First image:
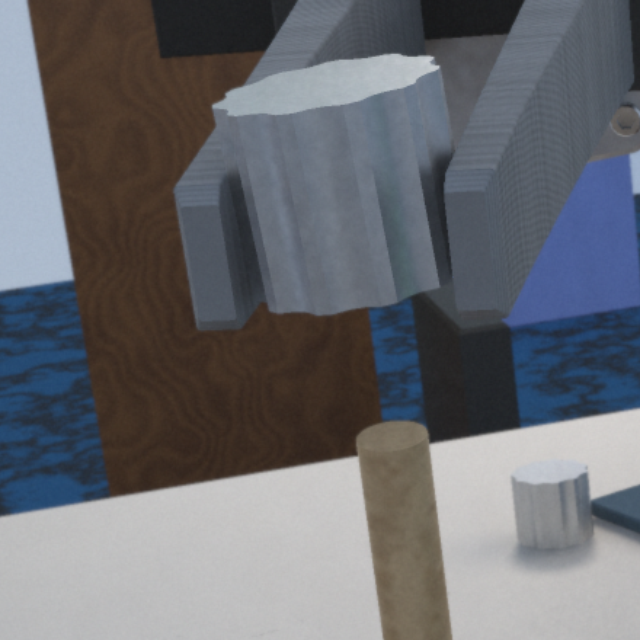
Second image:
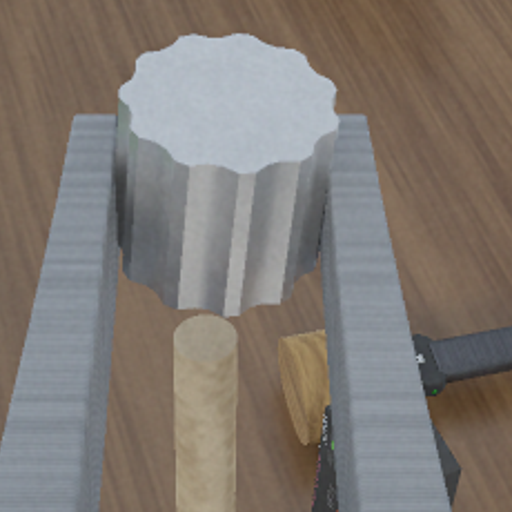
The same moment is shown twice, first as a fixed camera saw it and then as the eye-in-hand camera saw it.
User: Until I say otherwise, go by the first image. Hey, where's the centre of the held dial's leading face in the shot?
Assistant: [363, 275]
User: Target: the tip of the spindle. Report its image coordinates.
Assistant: [391, 436]
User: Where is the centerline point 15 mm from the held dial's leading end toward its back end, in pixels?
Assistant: [335, 128]
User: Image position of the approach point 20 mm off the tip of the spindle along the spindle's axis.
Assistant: [368, 249]
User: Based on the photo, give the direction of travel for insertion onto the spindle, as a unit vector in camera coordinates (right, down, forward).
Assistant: [0.11, 0.91, 0.41]
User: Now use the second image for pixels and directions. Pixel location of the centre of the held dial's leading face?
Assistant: [216, 239]
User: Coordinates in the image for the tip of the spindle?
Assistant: [205, 337]
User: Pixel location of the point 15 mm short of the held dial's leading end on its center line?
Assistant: [227, 132]
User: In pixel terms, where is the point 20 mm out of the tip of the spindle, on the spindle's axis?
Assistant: [204, 203]
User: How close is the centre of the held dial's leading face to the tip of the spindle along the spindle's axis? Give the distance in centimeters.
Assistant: 1.66 cm
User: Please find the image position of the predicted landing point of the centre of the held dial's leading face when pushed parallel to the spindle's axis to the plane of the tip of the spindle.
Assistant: [215, 350]
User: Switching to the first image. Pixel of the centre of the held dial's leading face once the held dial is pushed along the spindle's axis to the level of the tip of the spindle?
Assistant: [383, 428]
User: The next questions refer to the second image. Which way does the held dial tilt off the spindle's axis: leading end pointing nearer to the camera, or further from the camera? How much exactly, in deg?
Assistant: Further, 2°
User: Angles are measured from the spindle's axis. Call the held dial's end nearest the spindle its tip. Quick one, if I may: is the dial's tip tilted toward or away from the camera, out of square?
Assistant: Away
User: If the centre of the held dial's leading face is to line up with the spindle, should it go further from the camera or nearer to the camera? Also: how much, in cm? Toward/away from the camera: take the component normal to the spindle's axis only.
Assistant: Further, 0.19 cm
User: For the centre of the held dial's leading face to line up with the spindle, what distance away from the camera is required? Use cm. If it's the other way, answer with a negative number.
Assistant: +0.19
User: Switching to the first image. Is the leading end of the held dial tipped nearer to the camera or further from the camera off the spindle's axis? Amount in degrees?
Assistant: Nearer, 3°
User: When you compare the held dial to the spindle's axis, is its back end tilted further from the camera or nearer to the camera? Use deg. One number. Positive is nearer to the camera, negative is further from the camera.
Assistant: -3
